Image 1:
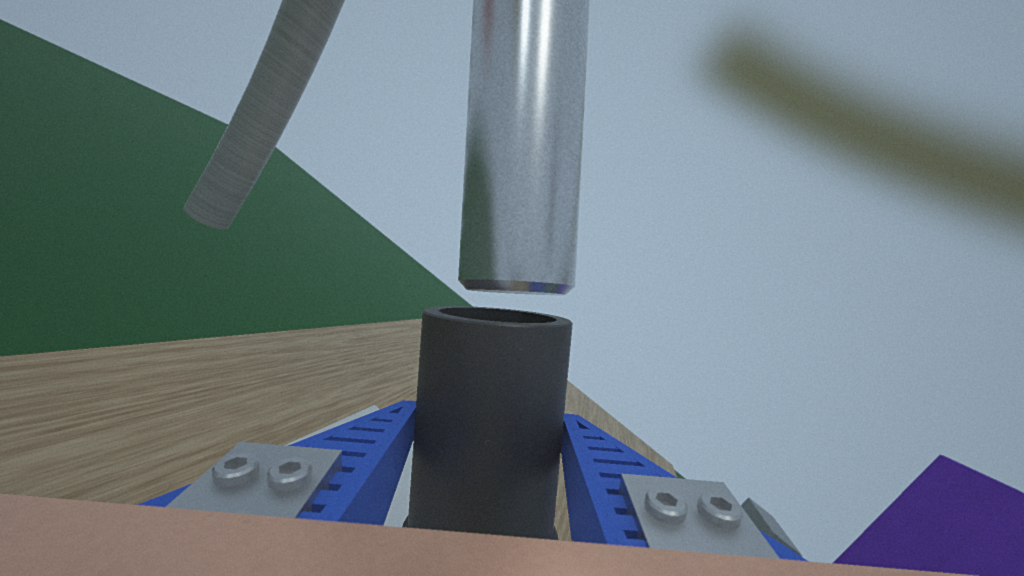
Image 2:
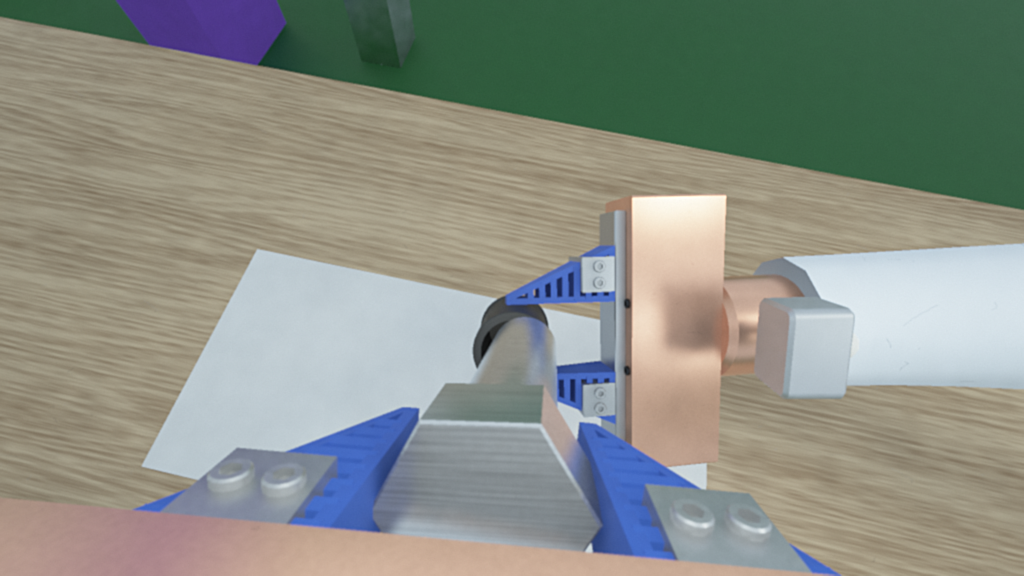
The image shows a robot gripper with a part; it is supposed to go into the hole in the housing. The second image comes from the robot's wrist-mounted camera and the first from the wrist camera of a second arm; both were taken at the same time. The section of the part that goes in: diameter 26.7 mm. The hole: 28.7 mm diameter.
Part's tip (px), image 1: (516, 292)
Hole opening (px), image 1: (498, 314)
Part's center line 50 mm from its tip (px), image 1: (527, 76)
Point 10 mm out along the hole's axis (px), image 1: (501, 273)
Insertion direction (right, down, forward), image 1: [-0.08, 0.99, 0.07]
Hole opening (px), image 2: (512, 351)
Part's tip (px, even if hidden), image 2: (525, 346)
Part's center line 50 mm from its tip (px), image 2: (514, 388)
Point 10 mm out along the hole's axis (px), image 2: (512, 357)
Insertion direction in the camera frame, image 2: [0.03, -0.13, 0.99]
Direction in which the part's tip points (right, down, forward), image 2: [0.11, -0.16, 0.98]
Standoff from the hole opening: 6.0 mm
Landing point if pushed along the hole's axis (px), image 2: (525, 343)
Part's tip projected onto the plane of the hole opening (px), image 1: (513, 318)
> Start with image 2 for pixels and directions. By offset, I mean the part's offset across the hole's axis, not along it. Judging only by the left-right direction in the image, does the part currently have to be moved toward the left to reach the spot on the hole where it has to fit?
Yes
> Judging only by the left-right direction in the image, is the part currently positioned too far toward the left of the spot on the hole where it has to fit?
No
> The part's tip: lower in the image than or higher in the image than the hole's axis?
Higher
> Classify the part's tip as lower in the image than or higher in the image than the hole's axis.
Higher
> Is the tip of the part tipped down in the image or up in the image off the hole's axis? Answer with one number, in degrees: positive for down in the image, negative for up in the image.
-2
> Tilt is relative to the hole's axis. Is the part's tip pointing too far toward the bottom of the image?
No
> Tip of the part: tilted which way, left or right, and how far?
4° to the right
